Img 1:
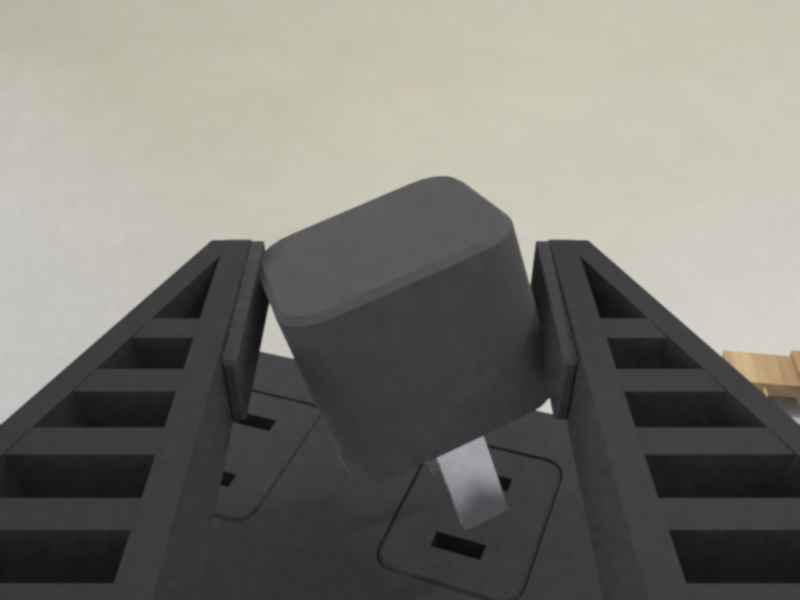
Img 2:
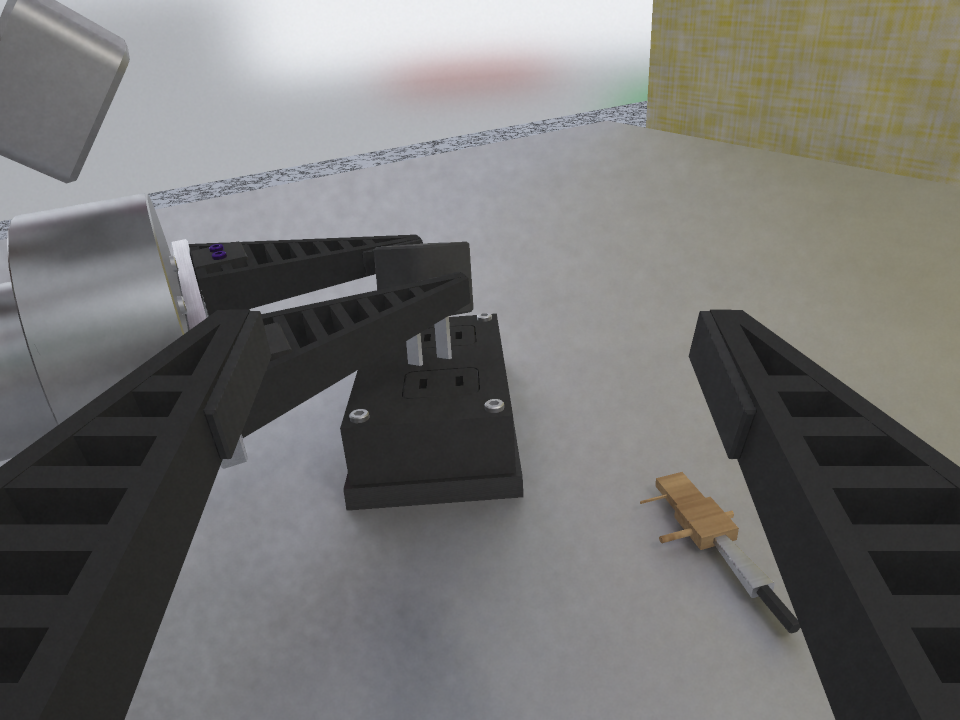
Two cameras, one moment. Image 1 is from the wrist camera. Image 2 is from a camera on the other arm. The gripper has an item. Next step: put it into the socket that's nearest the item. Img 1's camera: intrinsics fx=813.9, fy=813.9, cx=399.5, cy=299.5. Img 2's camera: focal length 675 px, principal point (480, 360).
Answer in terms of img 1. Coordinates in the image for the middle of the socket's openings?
(472, 511)
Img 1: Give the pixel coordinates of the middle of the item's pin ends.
(467, 489)
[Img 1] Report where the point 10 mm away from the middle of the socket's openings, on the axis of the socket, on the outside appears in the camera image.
(469, 464)
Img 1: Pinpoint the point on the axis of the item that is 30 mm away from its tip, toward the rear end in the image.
(401, 309)
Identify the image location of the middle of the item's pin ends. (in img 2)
(430, 362)
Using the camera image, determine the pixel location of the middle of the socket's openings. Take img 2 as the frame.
(441, 382)
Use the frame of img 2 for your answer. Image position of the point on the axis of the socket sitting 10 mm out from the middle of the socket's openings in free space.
(438, 356)
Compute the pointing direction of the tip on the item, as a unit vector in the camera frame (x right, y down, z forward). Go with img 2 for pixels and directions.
[0.06, 0.98, 0.19]
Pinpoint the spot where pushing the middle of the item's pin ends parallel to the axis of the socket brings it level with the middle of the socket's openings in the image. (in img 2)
(432, 383)
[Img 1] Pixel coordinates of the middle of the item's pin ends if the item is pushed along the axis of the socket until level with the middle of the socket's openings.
(470, 528)
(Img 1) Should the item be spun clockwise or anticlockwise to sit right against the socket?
clockwise
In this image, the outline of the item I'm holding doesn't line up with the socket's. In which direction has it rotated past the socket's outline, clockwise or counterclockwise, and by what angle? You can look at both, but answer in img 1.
Counterclockwise, 41.9°.
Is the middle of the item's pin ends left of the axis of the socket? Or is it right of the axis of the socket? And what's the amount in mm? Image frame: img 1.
0 mm
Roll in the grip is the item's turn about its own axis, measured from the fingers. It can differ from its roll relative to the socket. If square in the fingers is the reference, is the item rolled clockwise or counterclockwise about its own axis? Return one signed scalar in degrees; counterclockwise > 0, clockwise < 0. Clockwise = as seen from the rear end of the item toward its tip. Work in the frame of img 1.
17.7
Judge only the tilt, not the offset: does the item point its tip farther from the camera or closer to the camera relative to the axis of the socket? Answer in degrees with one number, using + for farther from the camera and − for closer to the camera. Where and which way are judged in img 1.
-5.8
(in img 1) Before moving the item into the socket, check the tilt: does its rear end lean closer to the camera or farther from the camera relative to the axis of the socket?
Farther
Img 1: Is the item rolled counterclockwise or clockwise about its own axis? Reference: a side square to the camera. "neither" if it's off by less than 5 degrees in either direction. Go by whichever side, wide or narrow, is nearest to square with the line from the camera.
Counterclockwise
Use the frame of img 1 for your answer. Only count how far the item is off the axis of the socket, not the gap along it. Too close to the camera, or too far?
Too close.
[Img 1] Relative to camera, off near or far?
Near
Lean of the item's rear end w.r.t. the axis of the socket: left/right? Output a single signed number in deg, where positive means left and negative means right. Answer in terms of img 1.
12.6
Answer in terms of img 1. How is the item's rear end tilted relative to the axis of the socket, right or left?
Left
